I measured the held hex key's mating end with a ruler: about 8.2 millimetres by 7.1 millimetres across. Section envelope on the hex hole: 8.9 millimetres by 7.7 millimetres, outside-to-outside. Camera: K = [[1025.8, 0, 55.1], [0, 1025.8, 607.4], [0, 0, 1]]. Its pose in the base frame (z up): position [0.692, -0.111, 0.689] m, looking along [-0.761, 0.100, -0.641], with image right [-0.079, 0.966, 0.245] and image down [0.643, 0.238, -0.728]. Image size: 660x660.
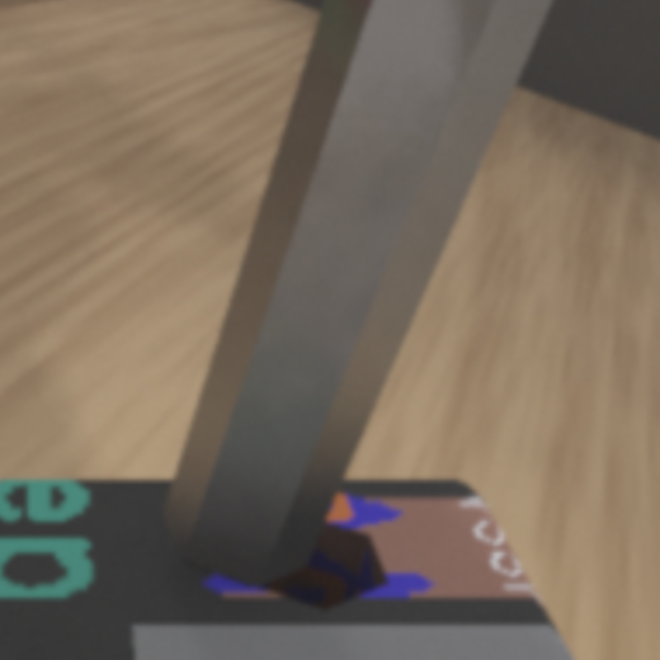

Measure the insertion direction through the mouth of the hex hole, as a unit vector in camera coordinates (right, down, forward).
[0.00, 0.76, 0.64]
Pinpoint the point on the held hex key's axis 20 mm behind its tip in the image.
[371, 169]
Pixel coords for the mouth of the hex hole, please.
[309, 558]
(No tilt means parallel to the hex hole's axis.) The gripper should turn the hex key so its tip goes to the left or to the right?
So the tip goes to the right.
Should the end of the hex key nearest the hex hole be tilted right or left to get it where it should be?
right
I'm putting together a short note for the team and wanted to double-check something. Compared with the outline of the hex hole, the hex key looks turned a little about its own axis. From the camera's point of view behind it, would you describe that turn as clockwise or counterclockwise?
Counterclockwise
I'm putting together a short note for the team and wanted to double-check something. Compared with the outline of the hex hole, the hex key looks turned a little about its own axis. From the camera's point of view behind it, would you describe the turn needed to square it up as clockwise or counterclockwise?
Clockwise
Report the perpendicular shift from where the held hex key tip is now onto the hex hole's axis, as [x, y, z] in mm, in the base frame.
[-0.4, 4.2, 1.1]
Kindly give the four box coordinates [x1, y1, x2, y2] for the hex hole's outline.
[234, 514, 386, 607]
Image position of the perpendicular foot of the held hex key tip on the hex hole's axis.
[311, 546]
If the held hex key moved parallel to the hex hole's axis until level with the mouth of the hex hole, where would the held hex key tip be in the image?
[229, 558]
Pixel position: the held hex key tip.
[230, 547]
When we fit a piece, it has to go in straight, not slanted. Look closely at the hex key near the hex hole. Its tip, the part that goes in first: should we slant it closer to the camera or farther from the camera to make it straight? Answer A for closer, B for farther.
B
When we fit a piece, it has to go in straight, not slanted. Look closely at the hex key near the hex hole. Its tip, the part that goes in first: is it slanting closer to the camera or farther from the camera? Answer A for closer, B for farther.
A
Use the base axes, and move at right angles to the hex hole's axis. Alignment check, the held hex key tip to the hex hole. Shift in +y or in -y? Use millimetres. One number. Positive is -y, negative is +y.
-4.2
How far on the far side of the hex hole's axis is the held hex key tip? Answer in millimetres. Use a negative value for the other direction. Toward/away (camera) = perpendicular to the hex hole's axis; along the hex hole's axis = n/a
-1.2
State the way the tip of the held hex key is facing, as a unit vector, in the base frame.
[0.05, 0.05, -1.00]
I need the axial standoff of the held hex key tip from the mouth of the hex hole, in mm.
0.8 mm
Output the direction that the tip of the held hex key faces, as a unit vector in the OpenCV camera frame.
[-0.20, 0.77, 0.61]
